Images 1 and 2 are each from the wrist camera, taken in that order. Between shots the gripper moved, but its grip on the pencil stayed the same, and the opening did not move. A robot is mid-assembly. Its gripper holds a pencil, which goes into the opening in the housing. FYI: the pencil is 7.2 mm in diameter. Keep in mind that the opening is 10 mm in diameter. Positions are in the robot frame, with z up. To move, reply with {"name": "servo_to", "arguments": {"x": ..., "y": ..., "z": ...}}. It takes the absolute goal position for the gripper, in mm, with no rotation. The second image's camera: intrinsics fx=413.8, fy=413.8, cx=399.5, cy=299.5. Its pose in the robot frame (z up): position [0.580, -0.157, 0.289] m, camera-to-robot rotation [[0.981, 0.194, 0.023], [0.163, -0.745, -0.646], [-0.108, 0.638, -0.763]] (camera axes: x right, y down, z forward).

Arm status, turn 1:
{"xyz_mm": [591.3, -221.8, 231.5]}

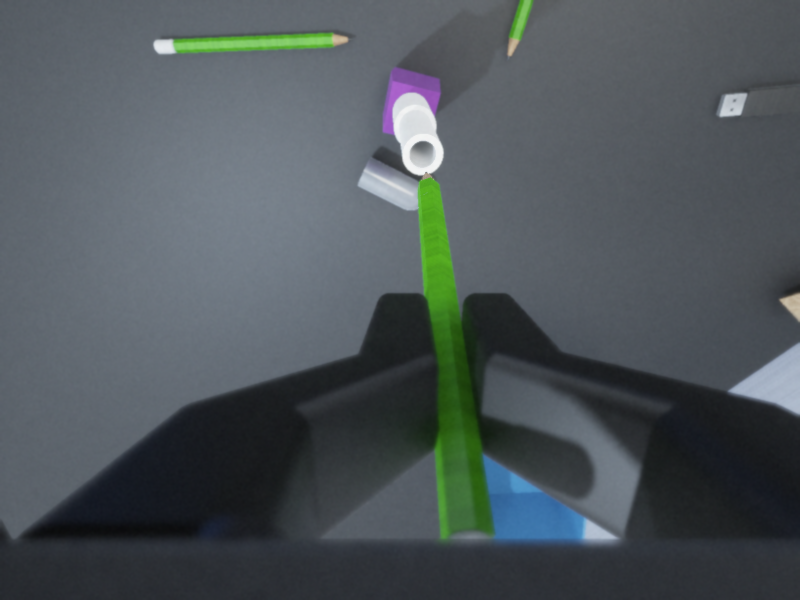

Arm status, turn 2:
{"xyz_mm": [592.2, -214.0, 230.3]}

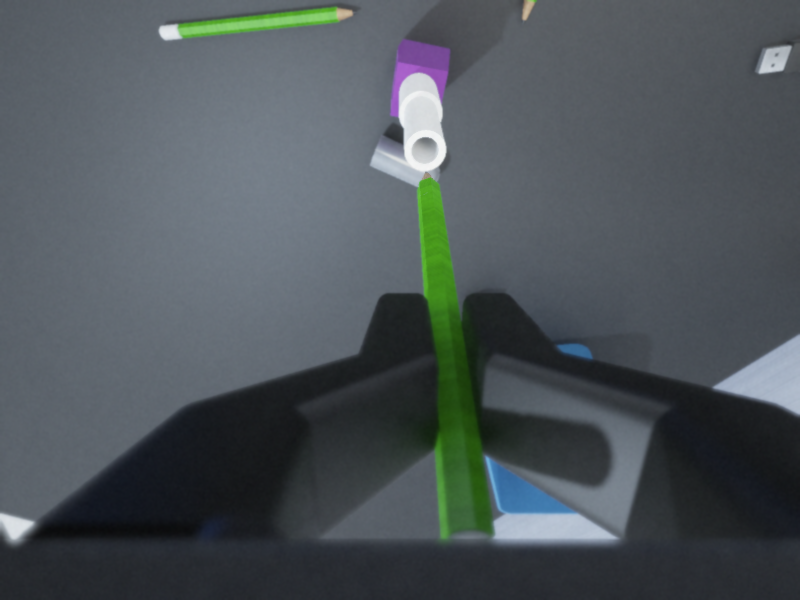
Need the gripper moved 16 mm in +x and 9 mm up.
{"name": "servo_to", "arguments": {"x": 608.2, "y": -214.0, "z": 239.3}}
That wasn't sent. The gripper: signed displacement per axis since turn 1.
[0.9, 7.8, -1.2]
